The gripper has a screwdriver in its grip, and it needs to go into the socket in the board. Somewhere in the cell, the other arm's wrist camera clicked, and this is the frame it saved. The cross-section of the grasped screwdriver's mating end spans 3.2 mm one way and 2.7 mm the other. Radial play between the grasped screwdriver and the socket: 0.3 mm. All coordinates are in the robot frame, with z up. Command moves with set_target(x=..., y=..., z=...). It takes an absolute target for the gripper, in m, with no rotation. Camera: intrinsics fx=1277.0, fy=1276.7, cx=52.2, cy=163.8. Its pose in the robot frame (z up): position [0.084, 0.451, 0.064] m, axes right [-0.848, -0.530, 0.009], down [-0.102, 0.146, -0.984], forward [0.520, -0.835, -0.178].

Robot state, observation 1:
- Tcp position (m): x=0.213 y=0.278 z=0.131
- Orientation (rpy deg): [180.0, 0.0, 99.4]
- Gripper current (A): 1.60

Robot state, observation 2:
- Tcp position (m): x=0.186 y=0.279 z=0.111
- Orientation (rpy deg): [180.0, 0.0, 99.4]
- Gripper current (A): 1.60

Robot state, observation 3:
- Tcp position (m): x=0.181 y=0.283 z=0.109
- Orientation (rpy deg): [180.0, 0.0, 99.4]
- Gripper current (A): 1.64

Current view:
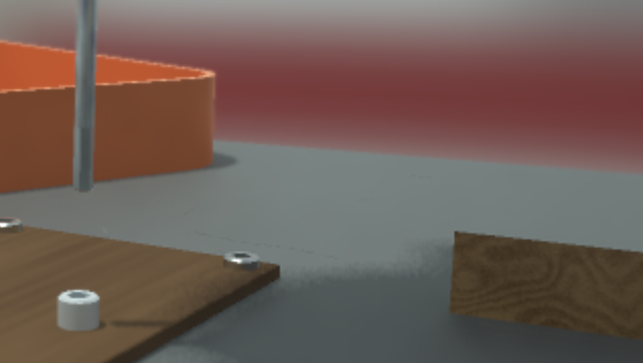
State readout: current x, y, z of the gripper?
x=0.181 y=0.283 z=0.109
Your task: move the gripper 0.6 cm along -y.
set_target(x=0.181, y=0.277, z=0.109)
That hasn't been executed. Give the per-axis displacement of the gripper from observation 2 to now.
x=-0.005 y=0.004 z=-0.002
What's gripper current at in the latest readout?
1.64 A
